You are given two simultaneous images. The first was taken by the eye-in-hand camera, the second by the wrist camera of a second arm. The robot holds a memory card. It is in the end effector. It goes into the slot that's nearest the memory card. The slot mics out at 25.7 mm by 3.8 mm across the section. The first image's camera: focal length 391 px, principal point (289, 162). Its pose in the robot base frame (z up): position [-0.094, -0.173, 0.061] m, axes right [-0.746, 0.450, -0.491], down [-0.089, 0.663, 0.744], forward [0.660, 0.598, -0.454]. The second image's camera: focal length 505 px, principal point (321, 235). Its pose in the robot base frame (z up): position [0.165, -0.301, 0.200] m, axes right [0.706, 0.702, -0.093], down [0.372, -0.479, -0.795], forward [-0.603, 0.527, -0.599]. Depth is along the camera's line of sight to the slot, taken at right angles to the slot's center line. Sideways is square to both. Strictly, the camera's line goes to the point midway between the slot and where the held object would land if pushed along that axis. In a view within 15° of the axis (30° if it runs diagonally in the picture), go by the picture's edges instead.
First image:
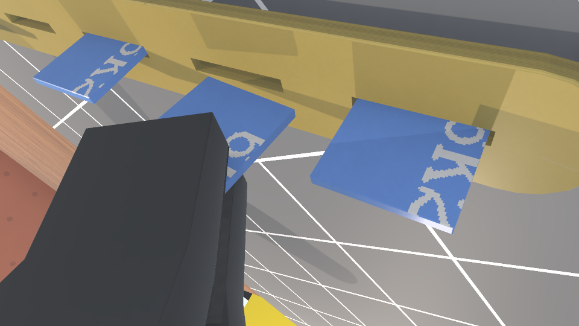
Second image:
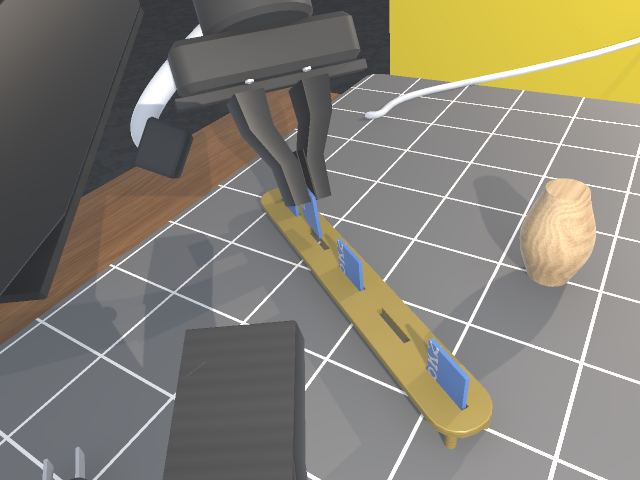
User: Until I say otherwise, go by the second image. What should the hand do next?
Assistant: Tilt the memory card's tail end 3° right and 6° farther from the camera, pivoting on its leading end. Turn it 2° counterclockwise, as seen from its tail end. Move the memory card 2.2 mm right and 6.7 mm closer to the camera. Then slide it straight in.
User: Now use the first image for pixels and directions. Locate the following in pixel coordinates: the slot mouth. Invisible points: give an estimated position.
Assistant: (234, 74)
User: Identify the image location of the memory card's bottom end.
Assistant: (250, 95)
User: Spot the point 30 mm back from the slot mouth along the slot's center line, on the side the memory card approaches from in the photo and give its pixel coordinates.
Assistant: (149, 173)
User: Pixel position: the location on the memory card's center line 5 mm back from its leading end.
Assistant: (235, 108)
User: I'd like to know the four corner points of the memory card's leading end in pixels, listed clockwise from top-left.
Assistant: (208, 75), (295, 108), (296, 116), (211, 83)
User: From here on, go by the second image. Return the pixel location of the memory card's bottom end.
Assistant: (313, 227)
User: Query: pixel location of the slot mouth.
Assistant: (317, 238)
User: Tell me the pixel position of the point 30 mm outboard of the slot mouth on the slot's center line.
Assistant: (312, 197)
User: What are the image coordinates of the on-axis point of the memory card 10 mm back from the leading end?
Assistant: (310, 215)
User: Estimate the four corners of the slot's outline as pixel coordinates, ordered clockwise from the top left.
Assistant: (306, 229), (311, 227), (330, 248), (324, 250)
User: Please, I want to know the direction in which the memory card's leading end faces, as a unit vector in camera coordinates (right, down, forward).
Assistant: [0.13, 0.72, 0.68]
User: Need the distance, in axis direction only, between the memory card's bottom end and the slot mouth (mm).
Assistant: 4.2
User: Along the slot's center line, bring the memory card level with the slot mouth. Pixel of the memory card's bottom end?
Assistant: (313, 232)
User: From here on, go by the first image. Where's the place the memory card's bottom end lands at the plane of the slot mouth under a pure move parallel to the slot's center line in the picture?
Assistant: (260, 82)
